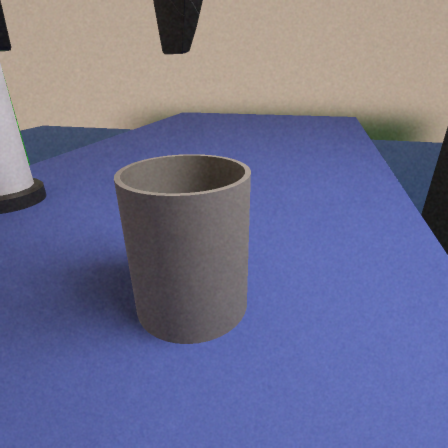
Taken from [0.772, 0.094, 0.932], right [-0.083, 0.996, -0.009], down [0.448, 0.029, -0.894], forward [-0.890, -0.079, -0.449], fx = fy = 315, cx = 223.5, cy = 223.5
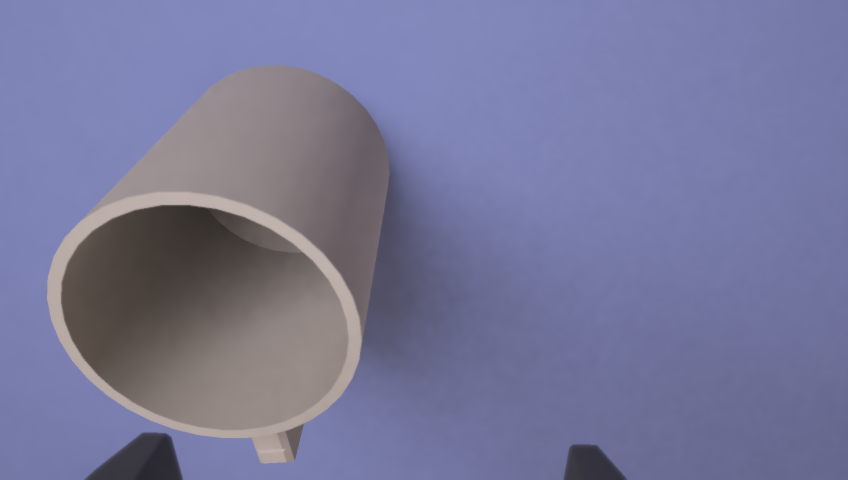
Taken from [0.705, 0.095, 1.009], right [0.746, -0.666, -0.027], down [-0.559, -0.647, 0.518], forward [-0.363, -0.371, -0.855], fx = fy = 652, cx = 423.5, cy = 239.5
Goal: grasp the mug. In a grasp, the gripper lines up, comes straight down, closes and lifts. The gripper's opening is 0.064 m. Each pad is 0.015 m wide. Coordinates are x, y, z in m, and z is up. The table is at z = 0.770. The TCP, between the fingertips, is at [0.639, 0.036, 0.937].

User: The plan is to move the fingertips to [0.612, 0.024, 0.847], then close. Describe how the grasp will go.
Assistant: It's held firmly, and lifts cleanly.

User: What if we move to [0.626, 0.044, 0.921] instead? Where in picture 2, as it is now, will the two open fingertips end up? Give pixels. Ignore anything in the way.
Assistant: [131, 402] and [468, 411]

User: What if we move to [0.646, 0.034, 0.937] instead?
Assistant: [219, 451] and [612, 462]
